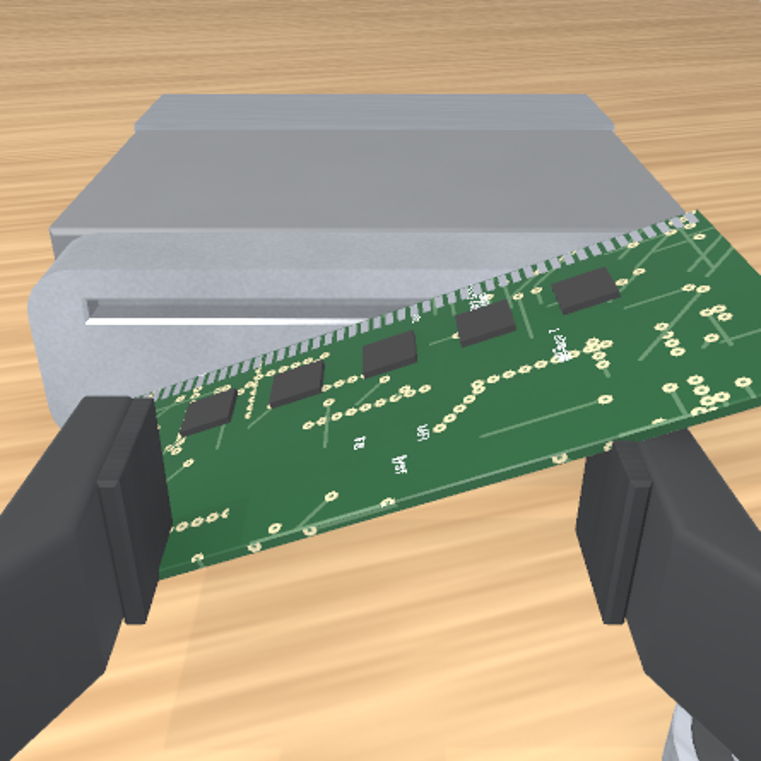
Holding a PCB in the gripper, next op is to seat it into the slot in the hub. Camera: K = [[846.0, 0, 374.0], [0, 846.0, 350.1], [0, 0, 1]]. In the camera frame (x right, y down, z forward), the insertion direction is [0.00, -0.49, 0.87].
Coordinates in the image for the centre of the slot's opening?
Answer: (381, 311)

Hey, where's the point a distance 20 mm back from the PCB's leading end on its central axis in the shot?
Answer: (384, 387)

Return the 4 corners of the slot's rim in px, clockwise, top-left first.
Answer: (89, 301), (673, 301), (669, 320), (92, 320)

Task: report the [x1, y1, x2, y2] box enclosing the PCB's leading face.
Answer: [118, 214, 681, 410]

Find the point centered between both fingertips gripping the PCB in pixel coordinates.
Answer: (374, 465)

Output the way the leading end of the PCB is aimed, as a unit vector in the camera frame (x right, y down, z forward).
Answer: [0.00, -0.49, 0.87]

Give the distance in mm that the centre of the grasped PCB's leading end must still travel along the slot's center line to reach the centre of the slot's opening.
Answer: 10.9 mm

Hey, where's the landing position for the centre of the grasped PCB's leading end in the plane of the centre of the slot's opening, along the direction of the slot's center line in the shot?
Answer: (382, 288)

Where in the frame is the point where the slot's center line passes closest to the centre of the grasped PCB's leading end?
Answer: (381, 342)

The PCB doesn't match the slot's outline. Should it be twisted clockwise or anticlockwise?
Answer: clockwise

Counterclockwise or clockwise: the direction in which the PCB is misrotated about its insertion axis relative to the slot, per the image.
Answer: counterclockwise

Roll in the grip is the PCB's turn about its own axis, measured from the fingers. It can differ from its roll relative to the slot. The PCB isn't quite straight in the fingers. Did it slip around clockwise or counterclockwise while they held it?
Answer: It slipped around counterclockwise, 21 degrees.

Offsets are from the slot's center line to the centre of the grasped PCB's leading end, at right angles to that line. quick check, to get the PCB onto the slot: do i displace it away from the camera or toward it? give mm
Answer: away from the camera, 4.2 mm

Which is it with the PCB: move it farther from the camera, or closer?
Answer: Move it farther from the camera, 4.2 mm.

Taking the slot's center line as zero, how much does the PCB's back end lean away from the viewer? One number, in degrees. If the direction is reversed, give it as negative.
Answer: 0
